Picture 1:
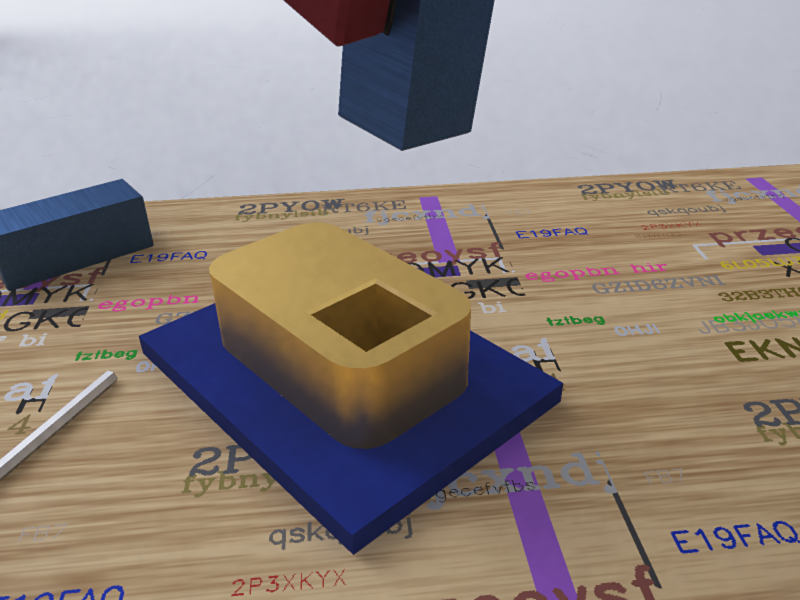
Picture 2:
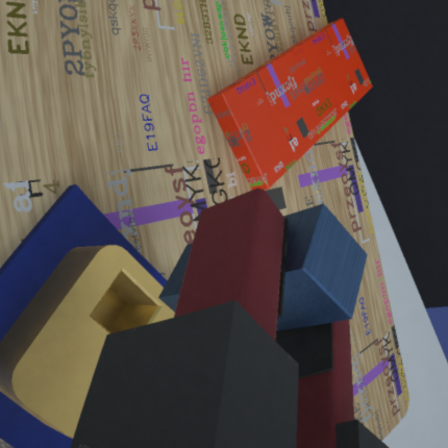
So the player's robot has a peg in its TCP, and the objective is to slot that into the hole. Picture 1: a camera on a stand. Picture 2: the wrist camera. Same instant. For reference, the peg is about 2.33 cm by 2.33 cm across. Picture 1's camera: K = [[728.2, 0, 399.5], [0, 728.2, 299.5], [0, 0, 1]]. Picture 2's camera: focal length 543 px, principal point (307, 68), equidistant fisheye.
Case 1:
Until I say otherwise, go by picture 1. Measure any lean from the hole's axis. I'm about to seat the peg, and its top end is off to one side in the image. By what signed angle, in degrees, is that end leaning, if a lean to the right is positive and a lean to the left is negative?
7°
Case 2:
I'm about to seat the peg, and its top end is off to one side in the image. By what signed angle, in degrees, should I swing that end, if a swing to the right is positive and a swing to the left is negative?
-7°
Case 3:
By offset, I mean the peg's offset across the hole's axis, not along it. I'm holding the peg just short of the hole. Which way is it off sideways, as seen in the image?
Right.
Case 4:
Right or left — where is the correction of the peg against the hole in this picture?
Left
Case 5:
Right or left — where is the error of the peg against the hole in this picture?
Right
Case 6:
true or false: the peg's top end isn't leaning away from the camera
true
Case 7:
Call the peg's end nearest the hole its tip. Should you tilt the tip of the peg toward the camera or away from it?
toward
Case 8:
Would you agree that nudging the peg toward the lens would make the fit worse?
No
